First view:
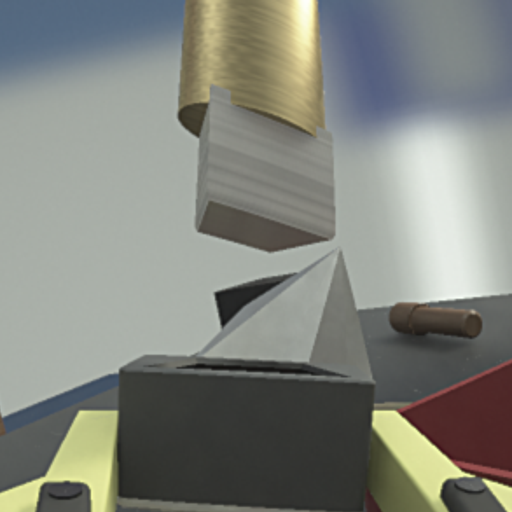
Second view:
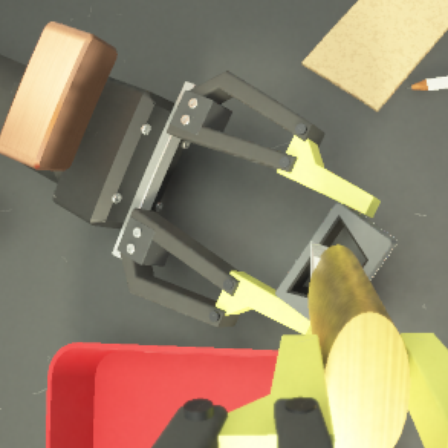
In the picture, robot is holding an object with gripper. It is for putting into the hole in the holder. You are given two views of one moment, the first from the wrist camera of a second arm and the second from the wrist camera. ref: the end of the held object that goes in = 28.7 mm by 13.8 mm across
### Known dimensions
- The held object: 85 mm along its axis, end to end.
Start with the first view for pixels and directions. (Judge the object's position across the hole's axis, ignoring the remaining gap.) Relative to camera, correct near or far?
Near
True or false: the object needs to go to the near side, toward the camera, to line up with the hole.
True
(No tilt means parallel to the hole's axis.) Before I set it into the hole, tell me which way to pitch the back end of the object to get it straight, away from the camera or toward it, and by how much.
Toward the camera by 19°
